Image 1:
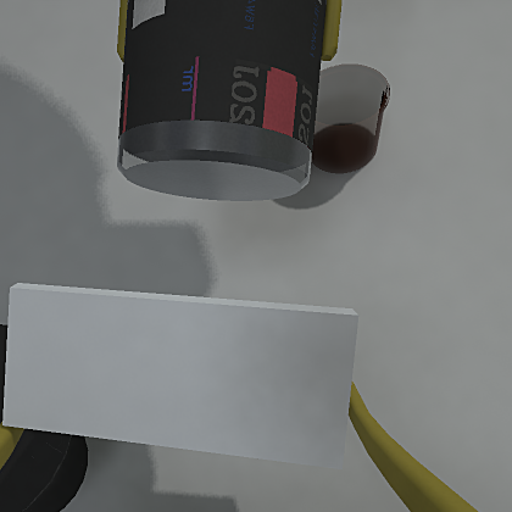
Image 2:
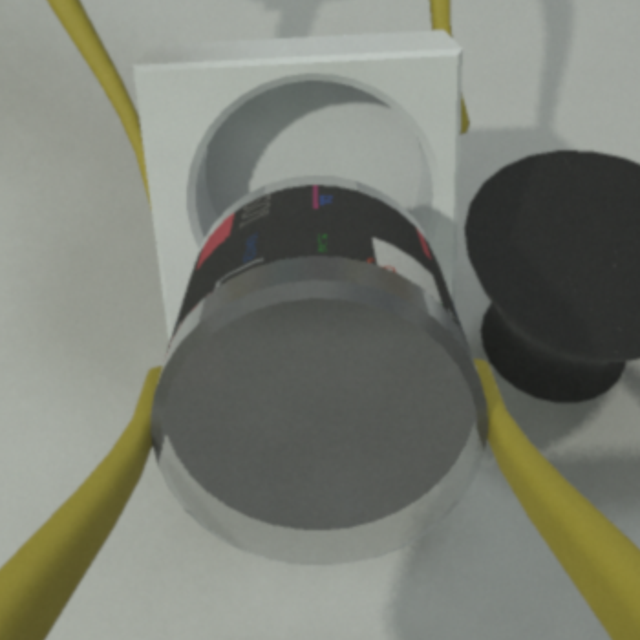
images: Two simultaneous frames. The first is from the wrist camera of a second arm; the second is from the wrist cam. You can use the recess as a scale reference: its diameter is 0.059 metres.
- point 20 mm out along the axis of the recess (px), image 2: [314, 231]
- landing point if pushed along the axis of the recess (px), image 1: [202, 300]
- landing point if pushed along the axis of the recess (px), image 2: [314, 239]
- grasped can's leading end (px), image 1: [211, 183]
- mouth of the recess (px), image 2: [314, 203]
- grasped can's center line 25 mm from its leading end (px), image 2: [317, 345]
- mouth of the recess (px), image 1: [195, 298]
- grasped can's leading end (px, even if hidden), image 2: [315, 292]

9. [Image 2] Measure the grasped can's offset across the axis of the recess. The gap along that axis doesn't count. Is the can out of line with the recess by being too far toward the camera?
No

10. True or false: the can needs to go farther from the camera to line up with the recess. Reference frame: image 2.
False
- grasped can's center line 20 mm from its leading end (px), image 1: [218, 110]
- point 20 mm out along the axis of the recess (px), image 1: [201, 224]

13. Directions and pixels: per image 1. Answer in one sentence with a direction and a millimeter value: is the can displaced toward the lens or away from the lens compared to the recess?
It is displaced 9.2 mm away from the lens.

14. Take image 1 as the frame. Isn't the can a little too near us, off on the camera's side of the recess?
No
